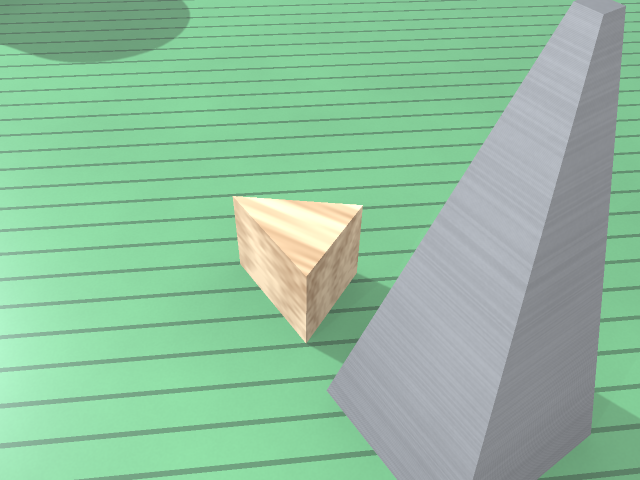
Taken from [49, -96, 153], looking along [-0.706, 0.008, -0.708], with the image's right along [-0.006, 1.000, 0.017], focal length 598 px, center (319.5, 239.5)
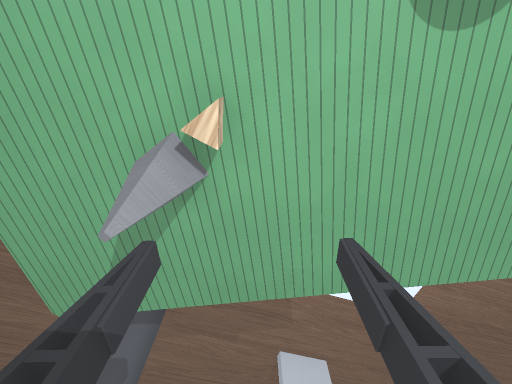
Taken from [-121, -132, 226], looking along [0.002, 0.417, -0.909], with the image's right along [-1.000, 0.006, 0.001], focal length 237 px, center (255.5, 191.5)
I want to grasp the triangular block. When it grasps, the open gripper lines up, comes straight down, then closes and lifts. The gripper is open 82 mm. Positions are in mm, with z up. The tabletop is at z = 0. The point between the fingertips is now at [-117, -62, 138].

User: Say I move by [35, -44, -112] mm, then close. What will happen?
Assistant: It's held firmly, and lifts cleanly.
